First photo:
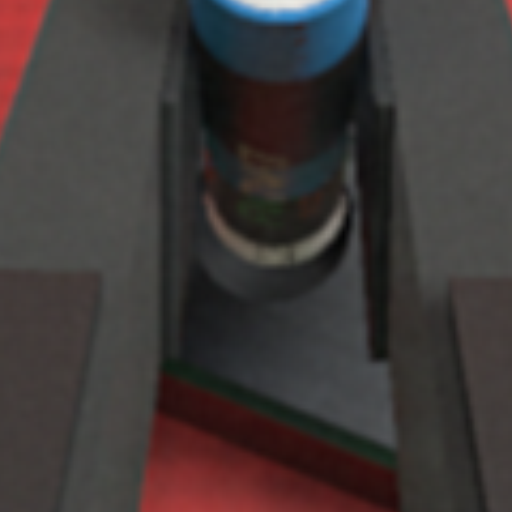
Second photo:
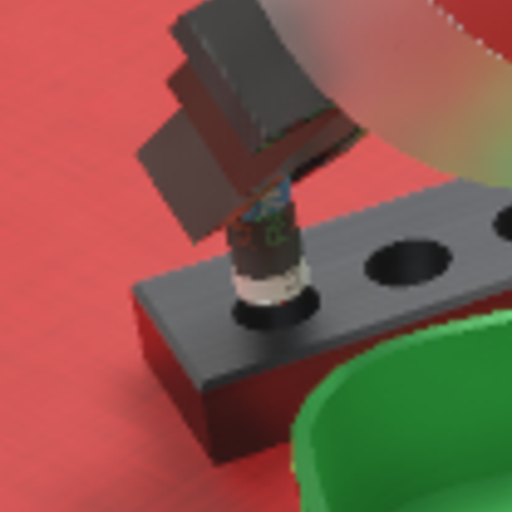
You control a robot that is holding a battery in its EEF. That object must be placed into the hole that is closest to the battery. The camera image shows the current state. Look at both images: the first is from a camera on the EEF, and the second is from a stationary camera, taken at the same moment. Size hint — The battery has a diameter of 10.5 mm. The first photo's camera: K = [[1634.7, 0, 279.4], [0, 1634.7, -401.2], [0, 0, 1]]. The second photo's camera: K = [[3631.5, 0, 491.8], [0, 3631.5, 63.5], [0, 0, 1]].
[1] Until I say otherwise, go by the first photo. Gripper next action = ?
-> It's lined up and straight, so slide it straight in.
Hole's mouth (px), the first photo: [271, 214]
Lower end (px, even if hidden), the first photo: [275, 195]
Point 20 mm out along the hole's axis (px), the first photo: [281, 113]
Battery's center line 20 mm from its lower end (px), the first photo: [277, 95]
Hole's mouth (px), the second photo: [276, 306]
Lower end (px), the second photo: [272, 284]
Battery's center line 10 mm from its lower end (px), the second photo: [261, 227]
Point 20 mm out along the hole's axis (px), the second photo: [255, 187]
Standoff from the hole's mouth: 3.4 mm
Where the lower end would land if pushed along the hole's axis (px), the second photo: [276, 304]
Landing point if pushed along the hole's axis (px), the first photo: [274, 211]
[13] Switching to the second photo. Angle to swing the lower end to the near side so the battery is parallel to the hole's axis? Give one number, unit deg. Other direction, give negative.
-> +2
